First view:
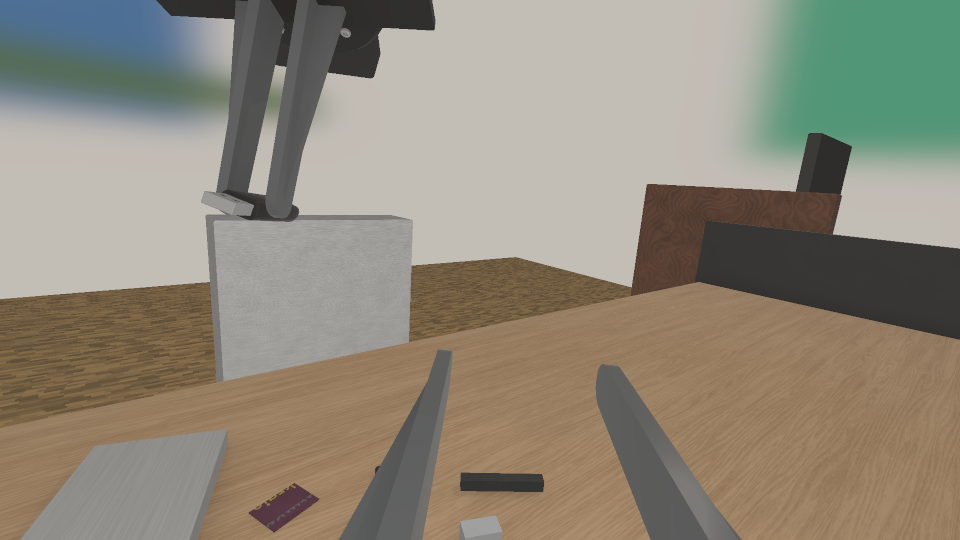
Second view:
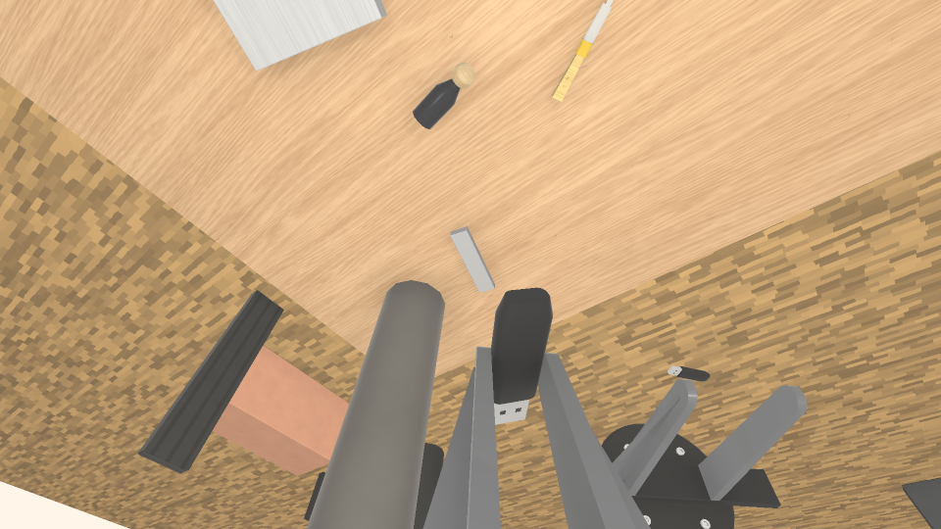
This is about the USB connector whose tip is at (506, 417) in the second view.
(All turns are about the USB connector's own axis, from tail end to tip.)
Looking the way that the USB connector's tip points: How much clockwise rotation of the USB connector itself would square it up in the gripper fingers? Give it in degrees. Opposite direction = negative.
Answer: 18
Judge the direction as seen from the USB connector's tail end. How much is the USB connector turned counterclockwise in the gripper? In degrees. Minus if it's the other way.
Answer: 18
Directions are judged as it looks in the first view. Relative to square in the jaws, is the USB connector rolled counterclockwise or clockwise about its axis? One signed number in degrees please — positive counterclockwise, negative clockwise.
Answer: -18
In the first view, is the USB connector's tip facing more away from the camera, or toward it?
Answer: toward
